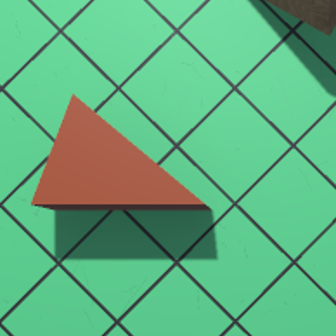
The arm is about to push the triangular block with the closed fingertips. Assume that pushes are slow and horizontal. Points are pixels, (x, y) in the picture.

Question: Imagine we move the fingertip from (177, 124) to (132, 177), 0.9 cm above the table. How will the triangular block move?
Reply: It slides, and turns clockwise by about 35° (seen from above).
